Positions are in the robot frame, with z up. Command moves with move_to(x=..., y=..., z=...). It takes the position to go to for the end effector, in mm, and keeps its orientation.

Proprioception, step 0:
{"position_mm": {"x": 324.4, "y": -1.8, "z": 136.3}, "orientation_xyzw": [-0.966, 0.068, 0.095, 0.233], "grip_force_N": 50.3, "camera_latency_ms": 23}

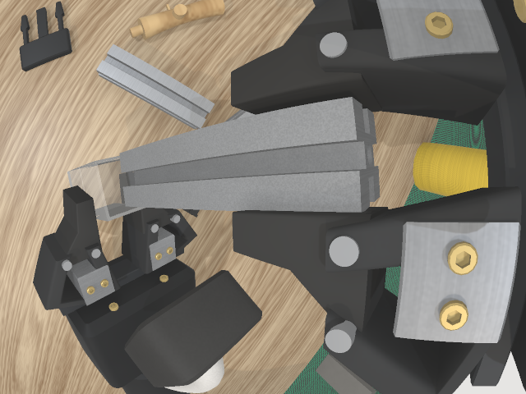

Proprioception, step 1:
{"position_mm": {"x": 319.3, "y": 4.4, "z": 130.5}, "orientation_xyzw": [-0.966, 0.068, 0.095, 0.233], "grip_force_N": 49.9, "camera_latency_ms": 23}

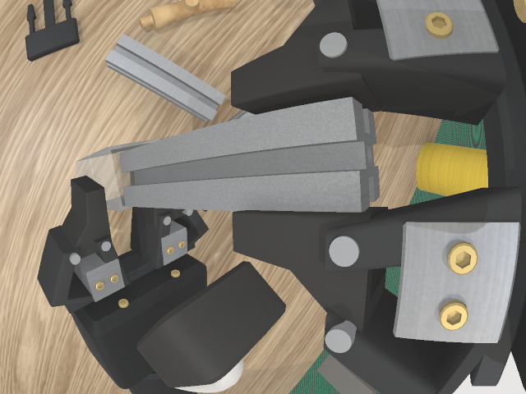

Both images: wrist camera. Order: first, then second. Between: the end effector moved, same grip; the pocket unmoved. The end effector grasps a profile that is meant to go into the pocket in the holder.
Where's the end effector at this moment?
{"x": 319.3, "y": 4.4, "z": 130.5}
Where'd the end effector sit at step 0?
{"x": 324.4, "y": -1.8, "z": 136.3}
